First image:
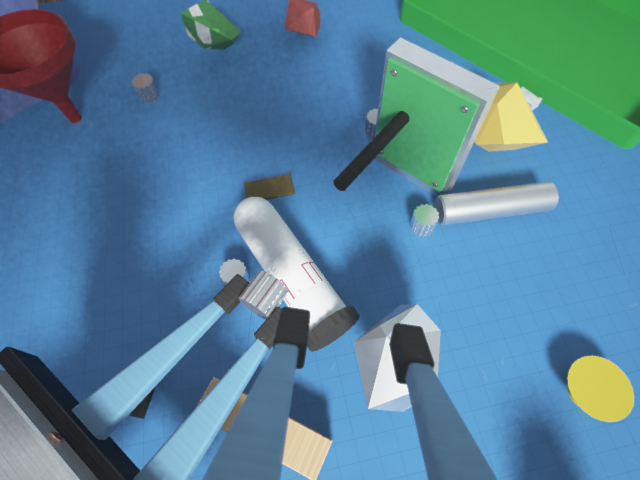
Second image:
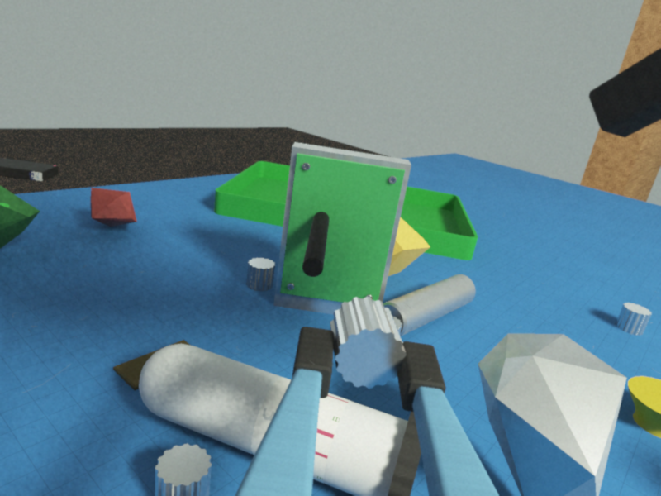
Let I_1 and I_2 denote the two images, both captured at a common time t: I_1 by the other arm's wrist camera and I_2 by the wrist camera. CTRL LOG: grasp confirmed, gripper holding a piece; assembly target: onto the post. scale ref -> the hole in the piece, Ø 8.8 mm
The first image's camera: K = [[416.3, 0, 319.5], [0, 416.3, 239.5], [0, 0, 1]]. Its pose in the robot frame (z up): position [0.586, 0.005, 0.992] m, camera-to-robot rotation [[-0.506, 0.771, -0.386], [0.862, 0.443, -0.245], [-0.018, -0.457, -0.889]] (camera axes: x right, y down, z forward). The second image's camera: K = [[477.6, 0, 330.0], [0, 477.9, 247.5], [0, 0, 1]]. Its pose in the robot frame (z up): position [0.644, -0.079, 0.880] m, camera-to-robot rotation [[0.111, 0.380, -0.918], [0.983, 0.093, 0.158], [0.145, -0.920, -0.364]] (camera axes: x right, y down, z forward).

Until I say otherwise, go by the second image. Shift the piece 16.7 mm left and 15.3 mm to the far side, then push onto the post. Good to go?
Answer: No. Swing the piece's rear end 7 degrees left, pivoting on its leading end. Then make that move, and slide it straight on.
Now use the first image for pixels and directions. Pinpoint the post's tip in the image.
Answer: [338, 186]
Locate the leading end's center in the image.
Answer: [273, 281]
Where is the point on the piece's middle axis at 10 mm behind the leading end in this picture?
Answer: [260, 299]
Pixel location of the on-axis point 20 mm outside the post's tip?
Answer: [315, 210]
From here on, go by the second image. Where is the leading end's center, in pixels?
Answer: [361, 324]
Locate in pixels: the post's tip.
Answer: [312, 268]
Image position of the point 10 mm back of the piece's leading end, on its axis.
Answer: [367, 346]
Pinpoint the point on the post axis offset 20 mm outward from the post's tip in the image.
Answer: [308, 290]
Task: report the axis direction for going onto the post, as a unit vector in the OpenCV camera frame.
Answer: [0.04, -0.36, 0.93]
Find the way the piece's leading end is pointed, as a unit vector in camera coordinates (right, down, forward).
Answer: [-0.08, -0.37, 0.92]
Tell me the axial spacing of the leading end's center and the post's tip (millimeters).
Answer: 67.8
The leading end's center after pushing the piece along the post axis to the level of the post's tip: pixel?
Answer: [357, 235]
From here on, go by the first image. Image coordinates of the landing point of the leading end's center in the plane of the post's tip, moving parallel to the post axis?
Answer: [363, 183]
